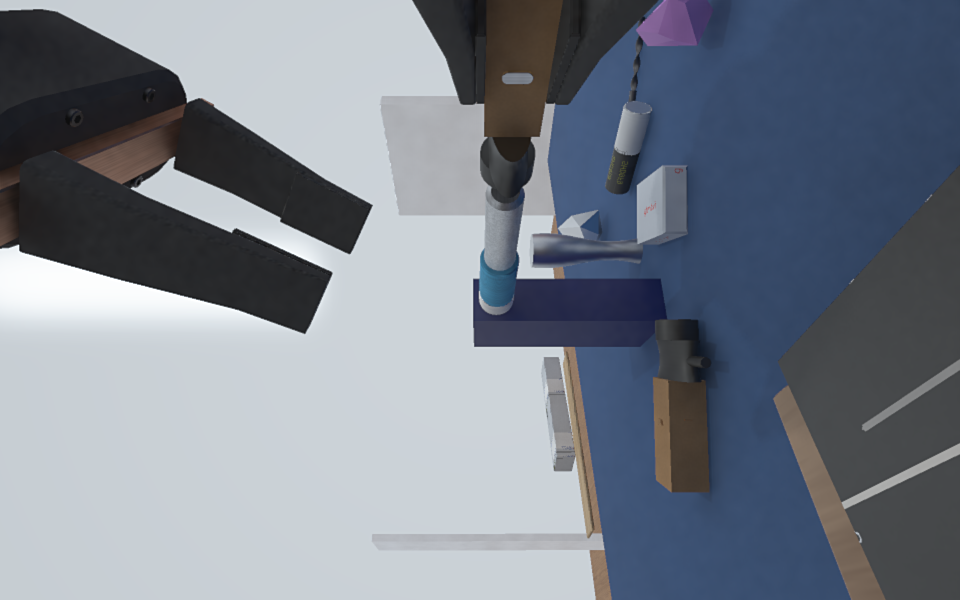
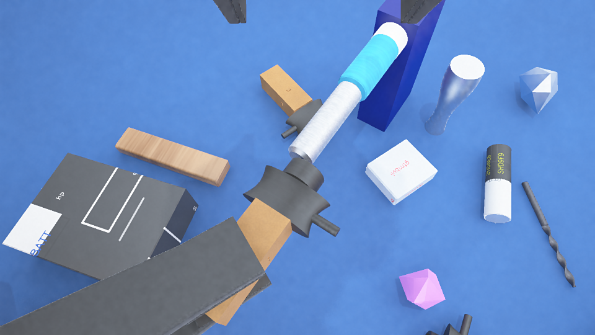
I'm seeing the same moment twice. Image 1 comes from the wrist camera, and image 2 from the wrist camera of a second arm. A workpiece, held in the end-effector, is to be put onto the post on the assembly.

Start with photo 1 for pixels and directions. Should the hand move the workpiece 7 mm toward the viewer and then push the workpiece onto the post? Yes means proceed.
Yes. It's already straight, so go ahead.
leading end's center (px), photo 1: (506, 169)
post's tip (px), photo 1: (505, 191)
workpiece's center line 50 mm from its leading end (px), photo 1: (518, 24)
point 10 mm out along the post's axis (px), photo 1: (507, 171)
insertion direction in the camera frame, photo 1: [0.00, 0.38, 0.92]
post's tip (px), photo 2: (297, 159)
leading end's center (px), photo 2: (308, 170)
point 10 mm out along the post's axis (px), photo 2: (284, 176)
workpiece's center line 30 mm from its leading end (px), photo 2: (265, 227)
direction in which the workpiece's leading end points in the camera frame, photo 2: [0.56, -0.74, 0.37]
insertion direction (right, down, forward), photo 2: [0.56, -0.74, 0.37]
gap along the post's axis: 2 mm
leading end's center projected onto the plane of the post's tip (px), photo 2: (310, 166)
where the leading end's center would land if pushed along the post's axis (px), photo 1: (506, 173)
